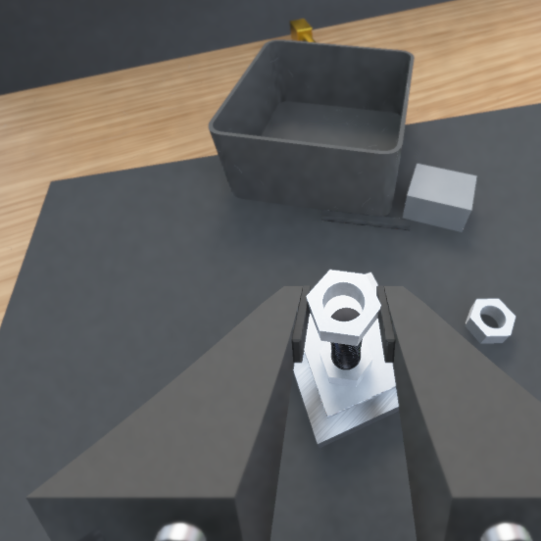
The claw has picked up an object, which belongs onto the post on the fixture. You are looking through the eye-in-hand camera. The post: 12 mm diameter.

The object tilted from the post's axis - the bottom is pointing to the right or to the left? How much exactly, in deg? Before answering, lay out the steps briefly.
Bottom at (343, 313)
10 mm back along its center line: (343, 301)
If it were straight, that would be at (343, 299)
The difference has a component of 0.8 px to the right
At about 3.4 px/mm, that's 0.8 / 3.4 = 0.2 mm
Its top leans asin(0.2 / 10) = 1° that way, so its bottom points to the left
=> Left, 1°
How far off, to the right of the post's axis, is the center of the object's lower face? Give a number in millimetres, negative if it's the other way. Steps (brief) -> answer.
Bottom at (343, 313), post at (346, 322)
Gap along the axis ≈ 6.9 mm
Pushed straight on, it lands at (343, 322)
Its miss has a component of 3.5 px to the left
Scale that way ≈ 2.99 px/mm
Offset = 3.5 / 2.99 = 1.2 mm
=> -1.2
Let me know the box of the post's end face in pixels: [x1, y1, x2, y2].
[329, 307, 363, 339]
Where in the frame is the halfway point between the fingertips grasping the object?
(343, 294)
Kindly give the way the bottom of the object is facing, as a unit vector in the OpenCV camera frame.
[-0.02, 0.52, 0.85]
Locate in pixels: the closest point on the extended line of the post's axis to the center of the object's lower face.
(346, 313)
